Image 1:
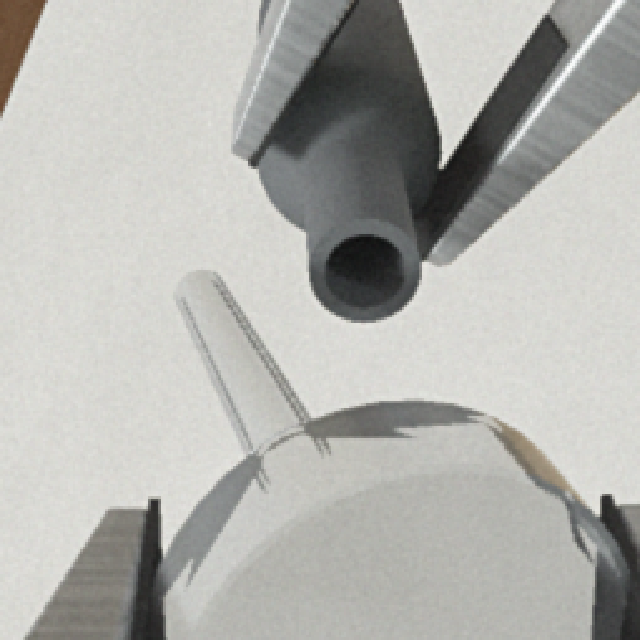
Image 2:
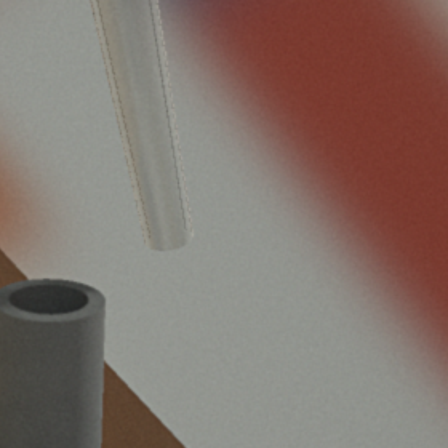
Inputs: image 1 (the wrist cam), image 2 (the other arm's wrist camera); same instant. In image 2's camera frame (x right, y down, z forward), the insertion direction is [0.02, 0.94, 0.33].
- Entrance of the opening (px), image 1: (365, 271)
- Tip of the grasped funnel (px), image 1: (200, 293)
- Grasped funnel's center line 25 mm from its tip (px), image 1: (253, 390)
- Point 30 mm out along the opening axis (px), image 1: (381, 388)
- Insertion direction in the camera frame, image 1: [0.00, -0.33, 0.94]
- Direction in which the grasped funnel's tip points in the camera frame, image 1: [-0.26, -0.33, 0.91]
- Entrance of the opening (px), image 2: (48, 299)
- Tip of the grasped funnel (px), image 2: (168, 238)
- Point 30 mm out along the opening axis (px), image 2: (51, 58)
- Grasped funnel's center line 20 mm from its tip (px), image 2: (142, 101)
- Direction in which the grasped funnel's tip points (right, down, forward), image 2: [0.25, 0.86, 0.43]
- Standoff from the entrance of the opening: 3.9 mm
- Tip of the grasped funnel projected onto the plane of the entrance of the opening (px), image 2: (167, 265)
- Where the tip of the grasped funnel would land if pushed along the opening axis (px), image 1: (201, 279)
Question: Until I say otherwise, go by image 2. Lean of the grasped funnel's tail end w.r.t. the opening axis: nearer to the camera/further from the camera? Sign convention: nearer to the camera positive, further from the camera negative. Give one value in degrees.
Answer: 9
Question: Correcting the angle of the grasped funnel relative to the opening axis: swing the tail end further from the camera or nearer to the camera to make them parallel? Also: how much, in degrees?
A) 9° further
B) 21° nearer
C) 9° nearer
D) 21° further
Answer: A
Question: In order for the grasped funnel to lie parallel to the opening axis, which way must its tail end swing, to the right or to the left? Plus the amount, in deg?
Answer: 12° right
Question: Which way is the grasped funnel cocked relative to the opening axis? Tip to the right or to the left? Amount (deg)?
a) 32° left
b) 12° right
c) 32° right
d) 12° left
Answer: b
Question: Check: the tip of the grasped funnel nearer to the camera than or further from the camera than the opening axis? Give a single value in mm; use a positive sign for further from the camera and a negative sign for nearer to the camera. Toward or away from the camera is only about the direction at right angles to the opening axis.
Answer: 13.6
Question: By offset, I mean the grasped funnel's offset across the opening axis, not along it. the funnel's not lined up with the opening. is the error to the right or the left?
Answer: to the right
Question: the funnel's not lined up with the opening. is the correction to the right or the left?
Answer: to the left
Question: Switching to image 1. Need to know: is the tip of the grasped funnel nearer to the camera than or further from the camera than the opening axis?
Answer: Further
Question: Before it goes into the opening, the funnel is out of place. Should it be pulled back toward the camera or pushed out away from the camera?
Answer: Pulled back
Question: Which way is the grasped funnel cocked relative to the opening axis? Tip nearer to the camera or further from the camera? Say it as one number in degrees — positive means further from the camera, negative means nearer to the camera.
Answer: -1
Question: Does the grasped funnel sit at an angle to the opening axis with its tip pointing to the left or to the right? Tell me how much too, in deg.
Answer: 16° left
